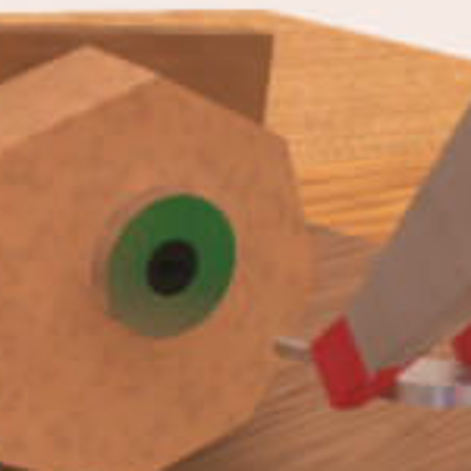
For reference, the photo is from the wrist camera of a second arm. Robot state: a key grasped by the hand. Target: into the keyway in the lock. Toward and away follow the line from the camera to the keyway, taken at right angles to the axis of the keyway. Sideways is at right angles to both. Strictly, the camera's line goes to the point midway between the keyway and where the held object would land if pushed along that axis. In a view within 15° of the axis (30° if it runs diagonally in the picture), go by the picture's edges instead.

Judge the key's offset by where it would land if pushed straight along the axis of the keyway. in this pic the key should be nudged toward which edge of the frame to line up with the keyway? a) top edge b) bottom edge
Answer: a

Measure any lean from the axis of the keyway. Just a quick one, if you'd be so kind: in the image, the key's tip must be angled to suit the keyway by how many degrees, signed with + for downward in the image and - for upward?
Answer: -11°
